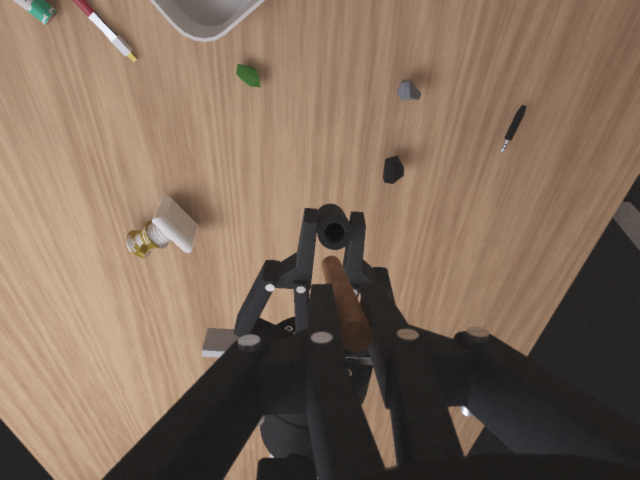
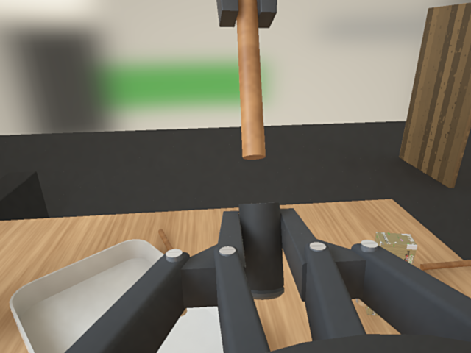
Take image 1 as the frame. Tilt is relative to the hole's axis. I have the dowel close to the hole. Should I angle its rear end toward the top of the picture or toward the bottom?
Bottom
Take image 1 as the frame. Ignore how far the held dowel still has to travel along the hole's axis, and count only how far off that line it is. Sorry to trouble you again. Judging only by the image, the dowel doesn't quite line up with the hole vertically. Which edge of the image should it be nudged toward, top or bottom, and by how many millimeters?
Top, 9.9 mm
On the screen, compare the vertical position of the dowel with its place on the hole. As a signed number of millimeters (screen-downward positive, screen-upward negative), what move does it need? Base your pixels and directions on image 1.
-9.9 mm
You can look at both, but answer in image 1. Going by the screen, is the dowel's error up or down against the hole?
The error is down on the screen.
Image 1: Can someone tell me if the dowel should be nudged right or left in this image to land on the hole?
It should be nudged right.
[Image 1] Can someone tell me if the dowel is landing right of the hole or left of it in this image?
It's landing left of it.
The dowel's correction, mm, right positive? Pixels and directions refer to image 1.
2.9 mm
